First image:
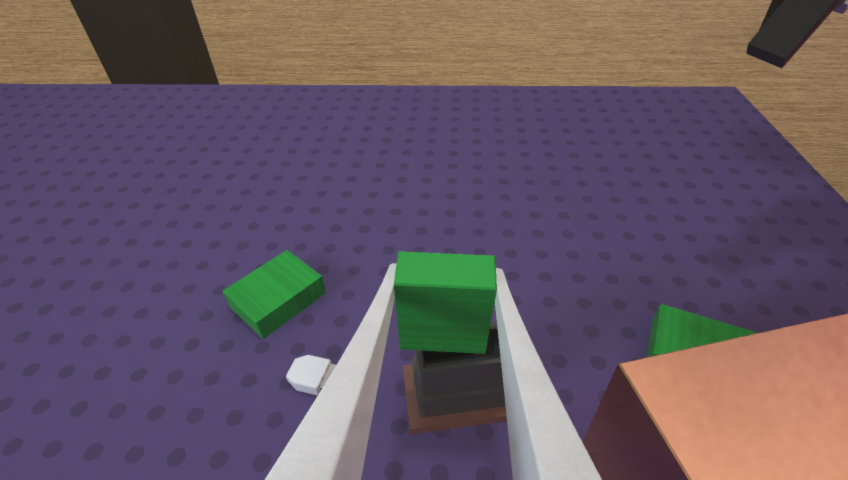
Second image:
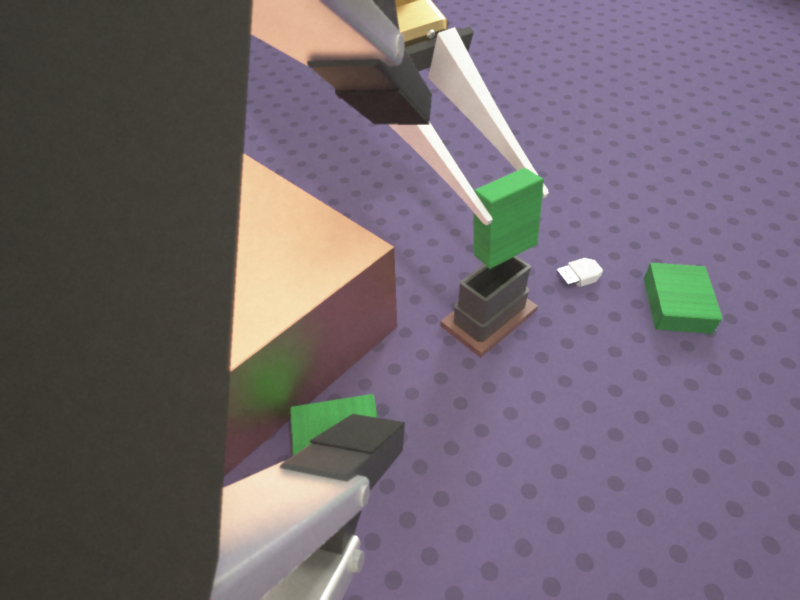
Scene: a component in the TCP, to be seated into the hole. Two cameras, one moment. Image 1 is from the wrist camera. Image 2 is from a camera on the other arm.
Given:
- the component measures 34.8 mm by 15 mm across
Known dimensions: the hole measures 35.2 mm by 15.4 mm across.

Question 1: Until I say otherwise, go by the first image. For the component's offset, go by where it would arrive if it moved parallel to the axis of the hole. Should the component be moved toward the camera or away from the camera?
away from the camera
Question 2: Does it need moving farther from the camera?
Yes.
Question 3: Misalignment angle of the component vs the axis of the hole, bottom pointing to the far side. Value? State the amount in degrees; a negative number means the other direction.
5.8
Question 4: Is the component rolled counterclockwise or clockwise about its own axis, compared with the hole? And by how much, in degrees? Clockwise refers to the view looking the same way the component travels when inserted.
Clockwise, 11.3 degrees
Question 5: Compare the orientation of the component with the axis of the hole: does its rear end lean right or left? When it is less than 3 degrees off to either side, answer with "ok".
ok
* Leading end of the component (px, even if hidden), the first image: x=443, y=336
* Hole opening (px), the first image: x=462, y=345
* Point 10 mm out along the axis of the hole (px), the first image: x=463, y=332
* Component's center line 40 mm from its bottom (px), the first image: x=445, y=278
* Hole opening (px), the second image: x=495, y=274
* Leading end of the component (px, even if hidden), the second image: x=505, y=250
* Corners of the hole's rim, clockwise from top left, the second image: x=465, y=282, x=505, y=253, x=525, y=266, x=485, y=296
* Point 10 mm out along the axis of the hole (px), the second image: x=497, y=262
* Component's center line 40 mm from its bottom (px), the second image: x=508, y=192
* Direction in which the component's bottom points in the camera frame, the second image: [0.09, 0.71, 0.70]
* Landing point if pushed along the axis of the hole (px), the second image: x=503, y=264
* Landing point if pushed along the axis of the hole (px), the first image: x=443, y=352
